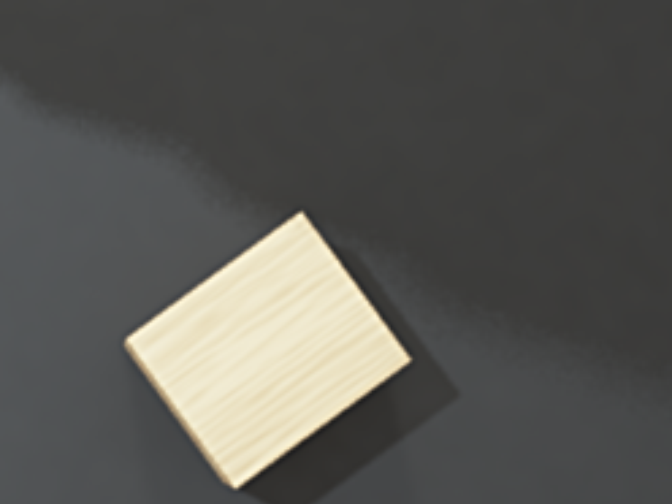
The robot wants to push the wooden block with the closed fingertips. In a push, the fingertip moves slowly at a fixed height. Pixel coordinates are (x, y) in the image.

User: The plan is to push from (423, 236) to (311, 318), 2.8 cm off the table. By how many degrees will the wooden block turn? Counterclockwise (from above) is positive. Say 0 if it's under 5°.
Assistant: 0
